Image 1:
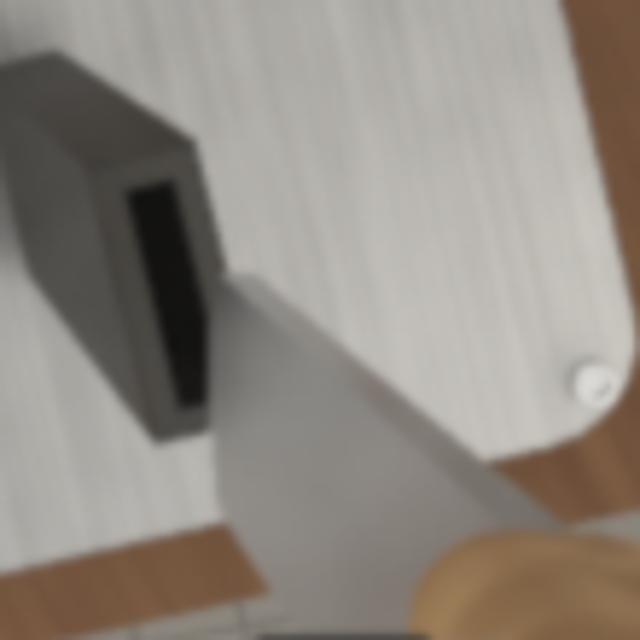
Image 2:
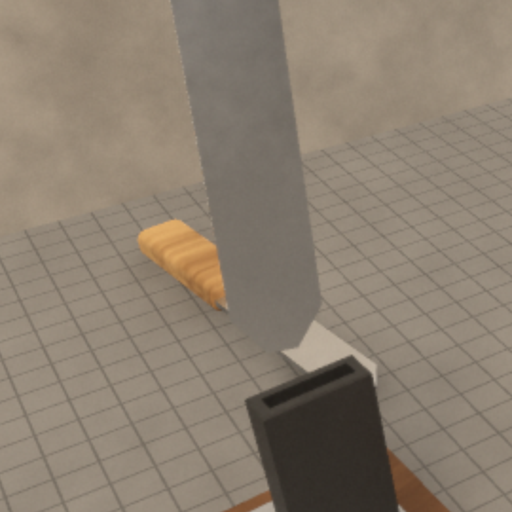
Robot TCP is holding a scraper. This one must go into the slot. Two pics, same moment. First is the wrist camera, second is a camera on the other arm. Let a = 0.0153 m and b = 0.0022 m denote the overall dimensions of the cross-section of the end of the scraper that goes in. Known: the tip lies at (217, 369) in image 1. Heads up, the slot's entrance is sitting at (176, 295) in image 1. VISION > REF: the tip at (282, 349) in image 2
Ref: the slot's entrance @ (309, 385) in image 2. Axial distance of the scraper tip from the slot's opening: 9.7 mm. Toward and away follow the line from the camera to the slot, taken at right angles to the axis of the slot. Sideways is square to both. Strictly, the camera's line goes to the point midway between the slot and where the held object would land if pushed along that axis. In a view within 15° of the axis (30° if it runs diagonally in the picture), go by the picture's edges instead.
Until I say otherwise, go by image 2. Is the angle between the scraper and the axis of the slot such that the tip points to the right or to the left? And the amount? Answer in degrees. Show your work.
Tip at (282, 349)
50 mm back along its center line: (237, 77)
If it were straight, that would be at (218, 87)
The difference has a component of 21.3 px to the right
At about 6.81 px/mm, that's 21.3 / 6.81 = 3.1 mm
Its back end leans asin(3.1 / 50) = 4° that way, so its tip points to the left
=> Left, 4°
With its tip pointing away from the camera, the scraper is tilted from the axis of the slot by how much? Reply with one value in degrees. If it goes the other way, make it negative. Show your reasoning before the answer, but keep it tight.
Tip at (282, 349)
50 mm back along its center line: (237, 77)
If it were straight, that would be at (218, 87)
The difference has a component of 9.2 px further from the camera
At about 2.22 px/mm, that's 9.2 / 2.22 = 4.1 mm
Its back end leans asin(4.1 / 50) = 5° that way, so its tip points nearer to the camera
=> -5
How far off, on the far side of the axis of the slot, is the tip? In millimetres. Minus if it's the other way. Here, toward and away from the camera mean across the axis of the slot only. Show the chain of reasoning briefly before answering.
Image 2: tip at (282, 349), slot at (309, 385)
Image 1: tip at (217, 369), slot at (176, 295)
Let g be the gap along the axis, d the offset away from image 2's camera, and s the offset to the right in image 2
s ≈ -3.0 mm
In image 2 it looks 7.4 mm out along the axis: 0.82 g + 0.57 d = 7.4
In image 1 it looks 5.4 mm out along the axis: 0.3 g - 0.71 d - 0.64 s = 5.4
Solving: g = 9.6 mm, d = -0.8 mm
=> -0.8
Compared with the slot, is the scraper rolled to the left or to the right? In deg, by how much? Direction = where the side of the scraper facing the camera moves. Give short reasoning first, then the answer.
Across its tip, its midline runs from (267, 352) to (297, 346)
Matched to the slot, that would run from (268, 353) to (296, 344)
So it's rolled about 15° to the left
=> Left, 15°
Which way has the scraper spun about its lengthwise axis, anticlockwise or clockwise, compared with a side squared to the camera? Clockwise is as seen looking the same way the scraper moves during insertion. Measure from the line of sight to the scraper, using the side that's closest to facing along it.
Anticlockwise
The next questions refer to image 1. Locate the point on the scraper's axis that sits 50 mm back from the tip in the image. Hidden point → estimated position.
(383, 561)
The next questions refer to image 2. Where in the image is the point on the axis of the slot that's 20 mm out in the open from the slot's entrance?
(287, 294)
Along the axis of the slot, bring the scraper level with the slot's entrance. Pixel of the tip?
(293, 391)
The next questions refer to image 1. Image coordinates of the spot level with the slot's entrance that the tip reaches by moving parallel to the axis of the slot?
(185, 336)
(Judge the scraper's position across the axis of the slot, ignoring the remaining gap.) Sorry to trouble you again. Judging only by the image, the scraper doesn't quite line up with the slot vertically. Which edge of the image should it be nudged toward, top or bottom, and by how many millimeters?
Top, 3.0 mm
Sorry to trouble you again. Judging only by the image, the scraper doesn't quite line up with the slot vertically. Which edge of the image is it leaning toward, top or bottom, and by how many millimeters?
Bottom, 3.0 mm
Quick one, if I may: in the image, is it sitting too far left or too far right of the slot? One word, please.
right
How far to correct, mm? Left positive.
0.7 mm
